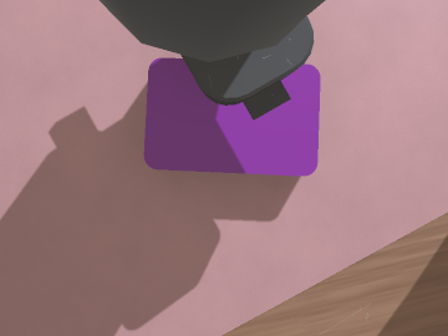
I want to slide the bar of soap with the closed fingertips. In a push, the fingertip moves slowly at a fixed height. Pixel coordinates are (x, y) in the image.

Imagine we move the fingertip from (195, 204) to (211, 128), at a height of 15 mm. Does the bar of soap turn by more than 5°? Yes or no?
Yes
